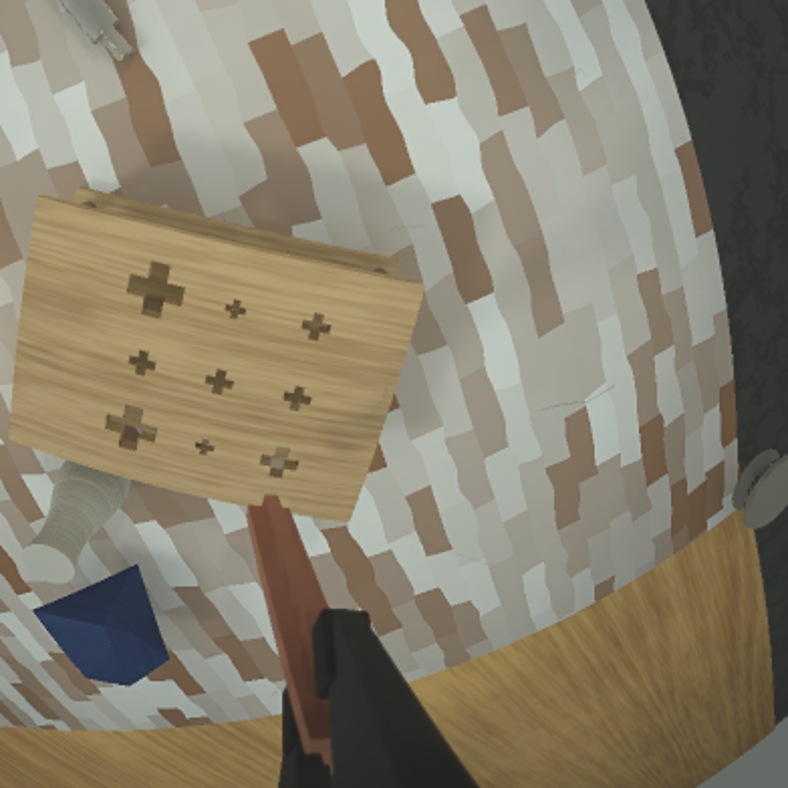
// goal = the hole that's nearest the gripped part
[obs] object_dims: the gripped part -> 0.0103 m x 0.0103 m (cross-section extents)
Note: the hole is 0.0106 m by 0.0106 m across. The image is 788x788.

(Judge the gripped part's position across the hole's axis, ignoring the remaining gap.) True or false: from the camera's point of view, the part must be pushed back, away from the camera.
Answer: False

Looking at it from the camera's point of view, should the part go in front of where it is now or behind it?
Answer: front

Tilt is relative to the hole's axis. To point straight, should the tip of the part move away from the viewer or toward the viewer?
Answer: toward

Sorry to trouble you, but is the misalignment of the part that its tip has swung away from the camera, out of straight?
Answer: Yes

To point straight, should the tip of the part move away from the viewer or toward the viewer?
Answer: toward

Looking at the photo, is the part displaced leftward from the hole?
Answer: Yes

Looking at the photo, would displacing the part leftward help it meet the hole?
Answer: No

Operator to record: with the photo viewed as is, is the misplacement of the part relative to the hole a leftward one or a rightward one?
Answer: Leftward

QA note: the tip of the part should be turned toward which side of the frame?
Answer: Right

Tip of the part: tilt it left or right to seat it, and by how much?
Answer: Right by 9°
